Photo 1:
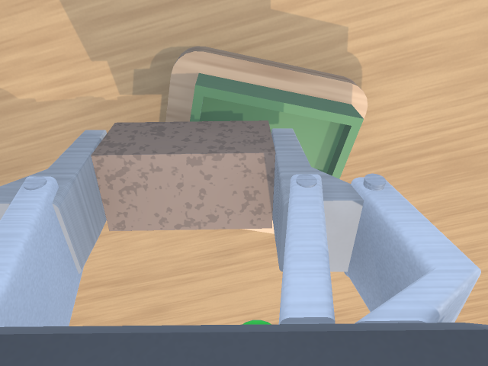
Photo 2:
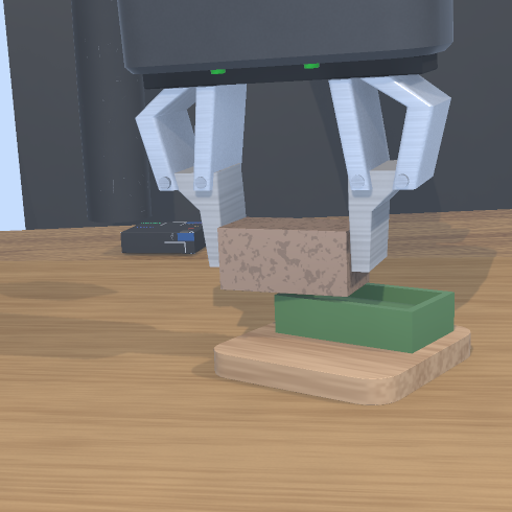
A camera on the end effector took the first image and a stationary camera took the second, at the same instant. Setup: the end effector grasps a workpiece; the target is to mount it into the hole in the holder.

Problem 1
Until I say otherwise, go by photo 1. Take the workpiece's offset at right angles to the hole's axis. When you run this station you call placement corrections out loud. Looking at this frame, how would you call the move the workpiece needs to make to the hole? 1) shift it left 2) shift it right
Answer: 2
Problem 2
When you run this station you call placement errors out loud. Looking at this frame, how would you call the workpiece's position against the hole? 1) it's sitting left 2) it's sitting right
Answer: 1
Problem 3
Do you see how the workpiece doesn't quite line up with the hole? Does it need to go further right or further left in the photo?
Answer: It needs to go further right.
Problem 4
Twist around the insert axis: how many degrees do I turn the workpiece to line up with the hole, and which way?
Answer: 12.4°, clockwise
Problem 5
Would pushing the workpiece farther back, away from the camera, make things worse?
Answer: Yes
